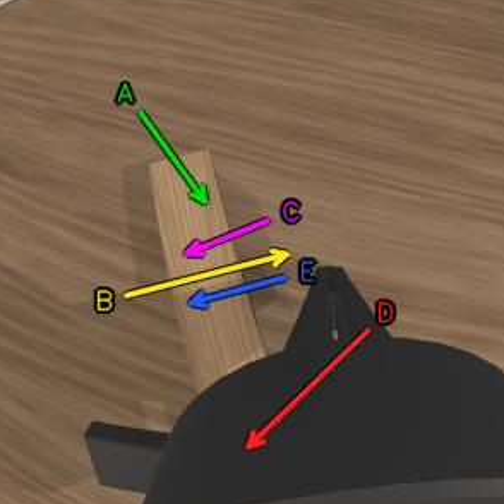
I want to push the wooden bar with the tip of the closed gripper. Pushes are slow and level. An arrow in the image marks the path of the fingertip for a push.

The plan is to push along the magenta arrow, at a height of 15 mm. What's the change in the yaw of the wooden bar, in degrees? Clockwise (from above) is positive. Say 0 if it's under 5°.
-24

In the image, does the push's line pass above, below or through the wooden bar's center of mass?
Above it

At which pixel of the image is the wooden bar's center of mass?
[211, 289]
